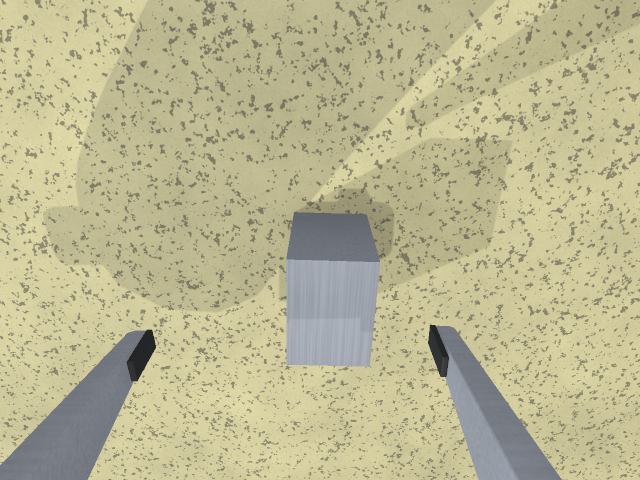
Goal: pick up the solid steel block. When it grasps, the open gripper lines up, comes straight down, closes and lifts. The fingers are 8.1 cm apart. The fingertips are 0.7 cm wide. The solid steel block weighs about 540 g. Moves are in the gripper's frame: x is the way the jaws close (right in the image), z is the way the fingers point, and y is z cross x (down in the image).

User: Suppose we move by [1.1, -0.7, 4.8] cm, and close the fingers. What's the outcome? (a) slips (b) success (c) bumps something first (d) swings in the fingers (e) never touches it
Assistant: b

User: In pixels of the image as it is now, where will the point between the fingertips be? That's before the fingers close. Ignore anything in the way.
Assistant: [324, 244]

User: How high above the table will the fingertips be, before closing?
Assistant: 2.6 cm

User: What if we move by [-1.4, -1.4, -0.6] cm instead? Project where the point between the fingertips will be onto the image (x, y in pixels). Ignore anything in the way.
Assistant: [234, 309]

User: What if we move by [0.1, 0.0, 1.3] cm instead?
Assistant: [298, 310]
